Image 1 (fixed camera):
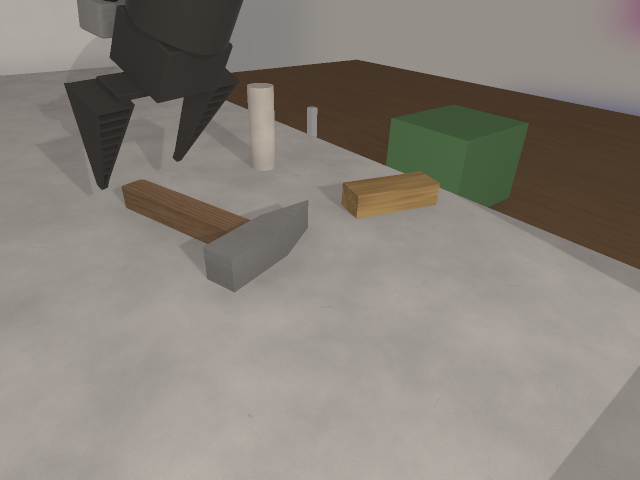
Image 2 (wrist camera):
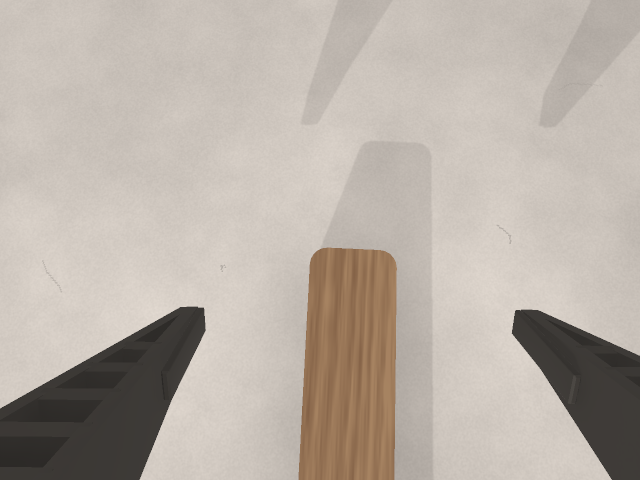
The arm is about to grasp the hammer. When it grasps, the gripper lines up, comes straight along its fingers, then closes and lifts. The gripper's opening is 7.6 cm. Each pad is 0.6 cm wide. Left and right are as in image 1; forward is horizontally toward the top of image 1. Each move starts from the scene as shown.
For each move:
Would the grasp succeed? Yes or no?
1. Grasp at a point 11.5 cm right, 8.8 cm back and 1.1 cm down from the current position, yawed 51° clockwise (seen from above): No
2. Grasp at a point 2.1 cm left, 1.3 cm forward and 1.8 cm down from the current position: No
